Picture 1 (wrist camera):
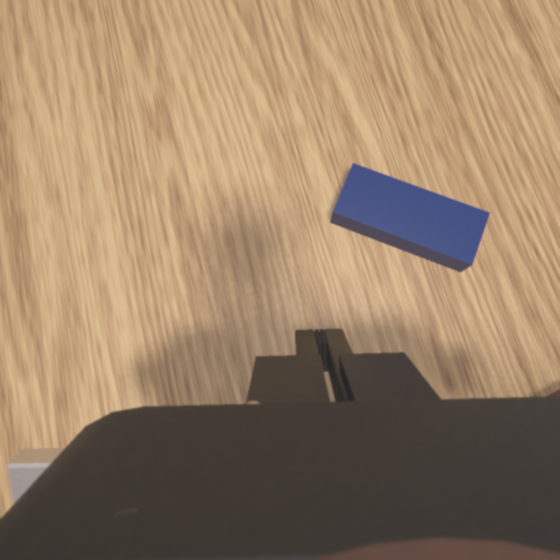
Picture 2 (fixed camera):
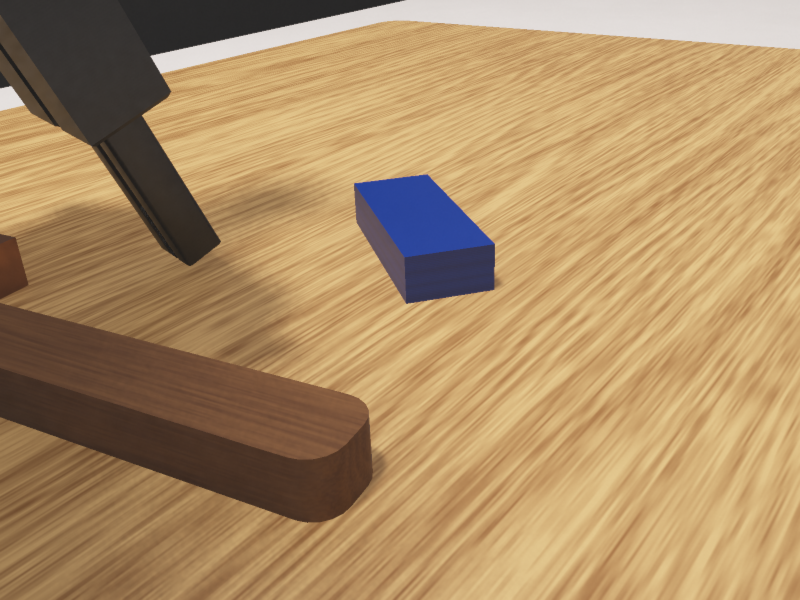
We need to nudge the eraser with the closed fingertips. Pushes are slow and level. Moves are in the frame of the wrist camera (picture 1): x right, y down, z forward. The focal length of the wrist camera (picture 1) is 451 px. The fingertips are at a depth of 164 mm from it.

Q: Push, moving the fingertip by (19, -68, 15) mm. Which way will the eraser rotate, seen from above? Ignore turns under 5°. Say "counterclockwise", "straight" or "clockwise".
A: clockwise

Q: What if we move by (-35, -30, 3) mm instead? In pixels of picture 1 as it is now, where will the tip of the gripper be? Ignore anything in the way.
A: (223, 259)
